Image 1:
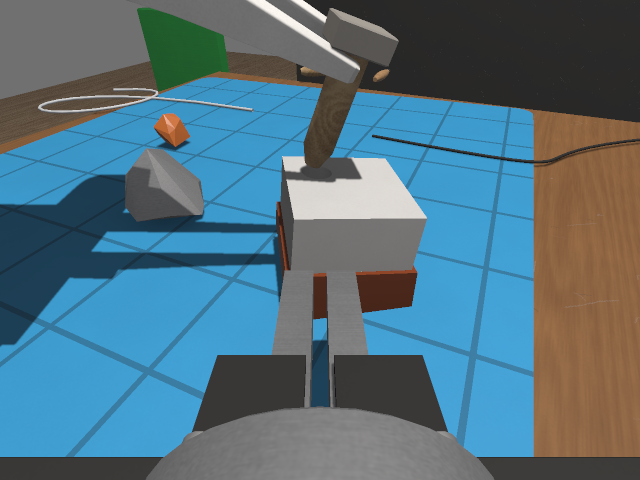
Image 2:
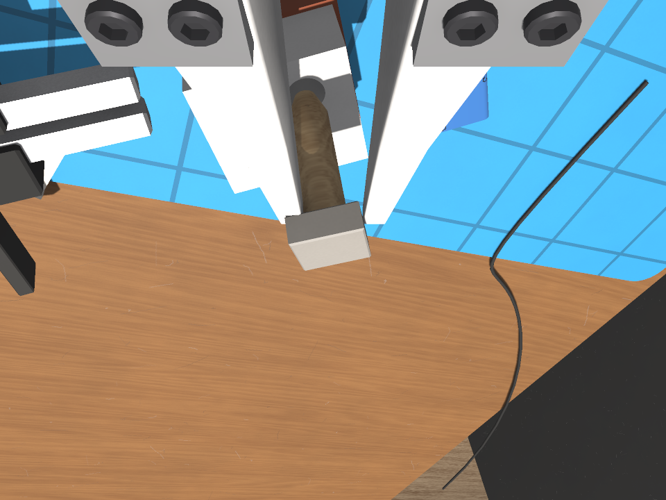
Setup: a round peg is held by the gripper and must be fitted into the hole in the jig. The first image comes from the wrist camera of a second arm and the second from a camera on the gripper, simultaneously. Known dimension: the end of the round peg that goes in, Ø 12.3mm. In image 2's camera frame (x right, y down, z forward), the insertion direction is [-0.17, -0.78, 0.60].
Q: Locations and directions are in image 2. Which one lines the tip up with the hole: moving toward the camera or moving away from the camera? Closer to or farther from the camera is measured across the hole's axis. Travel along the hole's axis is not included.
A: Away
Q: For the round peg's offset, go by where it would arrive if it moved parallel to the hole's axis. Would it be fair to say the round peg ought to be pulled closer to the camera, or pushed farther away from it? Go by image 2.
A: pushed
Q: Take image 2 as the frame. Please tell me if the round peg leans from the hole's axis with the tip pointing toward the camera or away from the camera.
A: Toward
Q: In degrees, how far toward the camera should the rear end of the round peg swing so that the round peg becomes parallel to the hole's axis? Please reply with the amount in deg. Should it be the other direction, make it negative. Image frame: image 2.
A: 13.7
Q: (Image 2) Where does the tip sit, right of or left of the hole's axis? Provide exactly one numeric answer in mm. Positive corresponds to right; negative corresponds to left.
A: -0.5
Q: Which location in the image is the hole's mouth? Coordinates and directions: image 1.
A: (316, 172)
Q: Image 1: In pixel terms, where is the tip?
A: (312, 164)
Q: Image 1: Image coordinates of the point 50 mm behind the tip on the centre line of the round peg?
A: (359, 33)
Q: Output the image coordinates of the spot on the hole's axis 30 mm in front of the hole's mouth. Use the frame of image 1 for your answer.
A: (323, 98)
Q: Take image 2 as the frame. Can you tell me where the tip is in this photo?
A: (304, 97)
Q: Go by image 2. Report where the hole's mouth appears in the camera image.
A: (305, 94)
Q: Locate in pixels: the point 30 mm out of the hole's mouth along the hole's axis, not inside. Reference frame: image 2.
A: (320, 159)
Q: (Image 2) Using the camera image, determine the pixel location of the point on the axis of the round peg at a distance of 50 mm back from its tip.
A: (330, 241)
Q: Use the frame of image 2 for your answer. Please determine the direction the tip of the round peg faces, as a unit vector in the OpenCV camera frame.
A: [-0.16, -0.91, 0.39]
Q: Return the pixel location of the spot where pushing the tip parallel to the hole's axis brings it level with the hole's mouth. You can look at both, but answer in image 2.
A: (303, 89)
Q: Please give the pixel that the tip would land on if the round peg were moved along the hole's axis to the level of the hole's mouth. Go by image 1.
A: (311, 172)
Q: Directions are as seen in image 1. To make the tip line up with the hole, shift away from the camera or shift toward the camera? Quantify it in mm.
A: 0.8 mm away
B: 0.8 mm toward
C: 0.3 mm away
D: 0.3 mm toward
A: A
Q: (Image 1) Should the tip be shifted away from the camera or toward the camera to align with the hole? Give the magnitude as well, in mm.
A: Away, 0.8 mm
